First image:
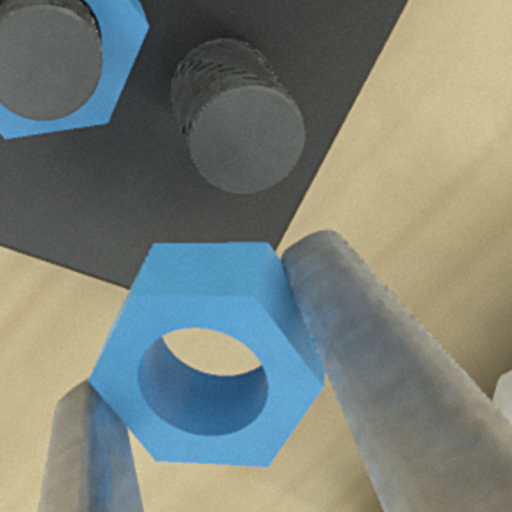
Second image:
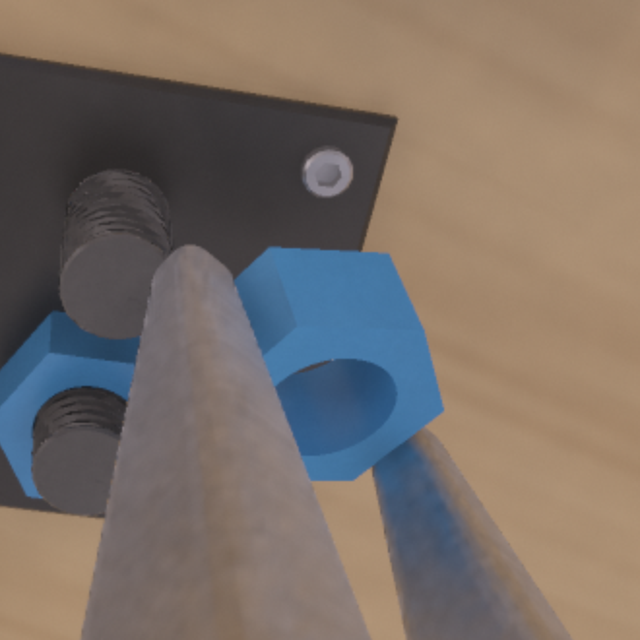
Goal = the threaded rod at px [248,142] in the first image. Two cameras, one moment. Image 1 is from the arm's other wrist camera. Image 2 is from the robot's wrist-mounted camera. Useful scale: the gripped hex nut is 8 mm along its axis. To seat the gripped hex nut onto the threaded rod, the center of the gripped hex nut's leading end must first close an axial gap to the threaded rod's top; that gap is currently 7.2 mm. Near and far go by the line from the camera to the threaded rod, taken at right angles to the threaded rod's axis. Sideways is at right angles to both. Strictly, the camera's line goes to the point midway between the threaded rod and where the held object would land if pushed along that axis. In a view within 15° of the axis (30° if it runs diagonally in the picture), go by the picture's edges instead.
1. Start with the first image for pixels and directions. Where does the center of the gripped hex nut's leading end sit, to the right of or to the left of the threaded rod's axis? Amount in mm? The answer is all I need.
7.8 mm left
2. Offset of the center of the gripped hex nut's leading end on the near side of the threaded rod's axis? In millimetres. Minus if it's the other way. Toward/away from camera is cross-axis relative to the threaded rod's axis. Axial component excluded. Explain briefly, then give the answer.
The first image: leading end at (218, 325), threaded rod at (248, 142)
The second image: leading end at (298, 327), threaded rod at (118, 289)
Let g be the gap along the axis, d the offset away from the first image's camera, and s the offset to the right in the first image
s ≈ -7.8 mm
In the first image it looks 12.5 mm out along the axis: 0.39 g + 0.92 d + 0.1 s = 12.5
In the second image it looks 3.1 mm out along the axis: 0.44 g - 0.51 d - 0.73 s = 3.1
Solving: g = 7.3 mm, d = 11.4 mm
Final answer: -11.4
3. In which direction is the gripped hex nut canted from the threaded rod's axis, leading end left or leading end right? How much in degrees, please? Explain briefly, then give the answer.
Leading end at (218, 325)
10 mm back along its center line: (198, 395)
If it were straight, that would be at (238, 389)
The difference has a component of 39.2 px left
At about 13.11 px/mm, that's 39.2 / 13.11 = 3.0 mm
Its tail end leans asin(3.0 / 10) = 17° that way, so its leading end points right
Final answer: 17 degrees right
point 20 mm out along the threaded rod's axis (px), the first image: (299, 243)
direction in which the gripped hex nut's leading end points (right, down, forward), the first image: [0.27, -0.52, 0.81]
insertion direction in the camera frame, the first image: [-0.03, -0.48, 0.88]
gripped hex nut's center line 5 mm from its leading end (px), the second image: (315, 374)
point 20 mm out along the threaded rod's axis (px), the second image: (119, 421)
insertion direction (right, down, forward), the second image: [-0.03, -0.48, 0.88]
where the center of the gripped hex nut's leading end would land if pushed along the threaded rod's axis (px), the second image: (286, 286)
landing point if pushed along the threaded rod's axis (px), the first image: (206, 285)
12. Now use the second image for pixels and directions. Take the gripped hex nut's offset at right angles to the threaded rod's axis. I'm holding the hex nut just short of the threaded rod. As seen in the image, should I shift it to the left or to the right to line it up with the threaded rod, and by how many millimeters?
To the left, 13.7 mm
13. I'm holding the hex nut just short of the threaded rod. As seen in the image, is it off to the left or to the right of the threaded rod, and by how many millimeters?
To the right, 13.7 mm
